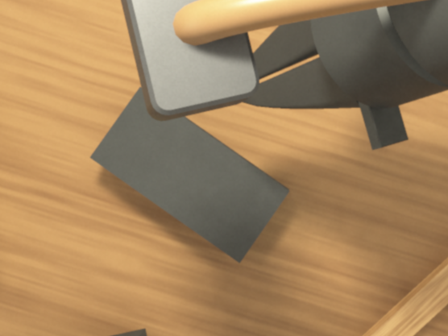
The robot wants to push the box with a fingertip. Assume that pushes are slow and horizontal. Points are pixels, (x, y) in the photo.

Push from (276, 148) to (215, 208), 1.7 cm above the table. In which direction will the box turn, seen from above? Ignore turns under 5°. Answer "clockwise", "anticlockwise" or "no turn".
clockwise
